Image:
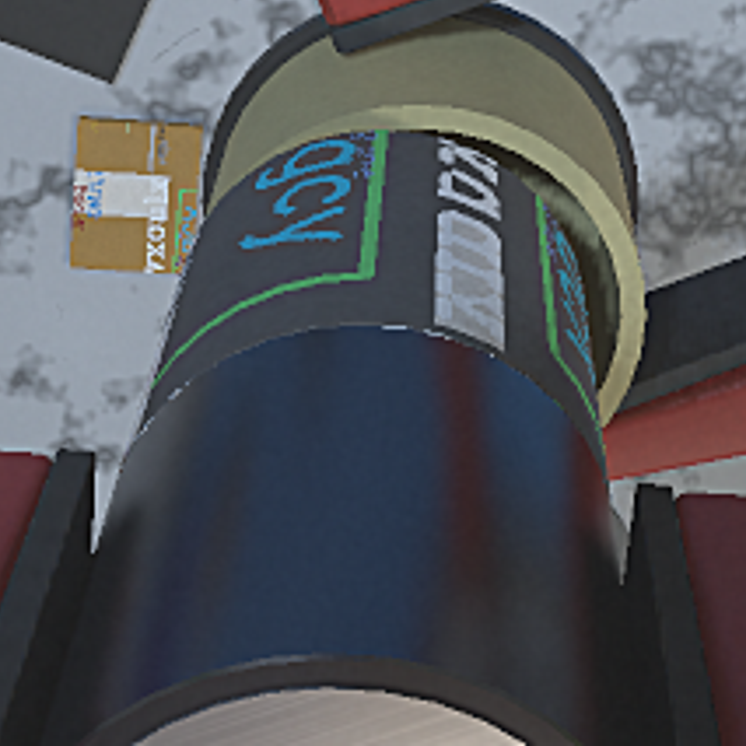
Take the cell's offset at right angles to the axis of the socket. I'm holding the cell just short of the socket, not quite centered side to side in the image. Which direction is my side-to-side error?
Leftward.
